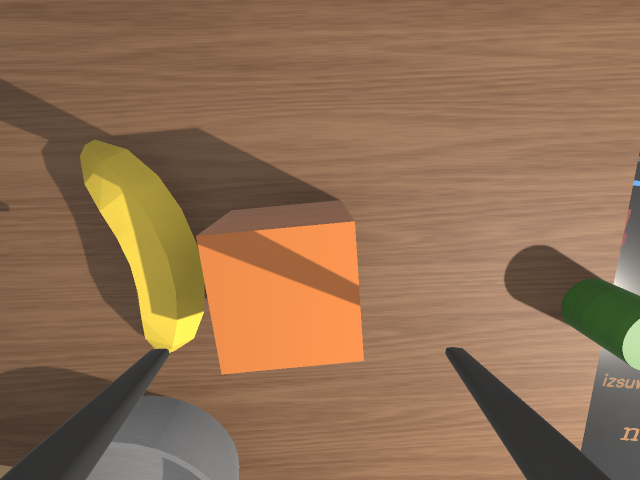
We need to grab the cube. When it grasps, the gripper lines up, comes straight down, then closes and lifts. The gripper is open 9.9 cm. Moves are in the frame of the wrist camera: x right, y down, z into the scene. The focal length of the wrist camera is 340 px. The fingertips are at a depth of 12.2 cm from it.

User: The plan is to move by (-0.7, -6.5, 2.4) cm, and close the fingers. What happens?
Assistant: The fingers miss it, and close on air.
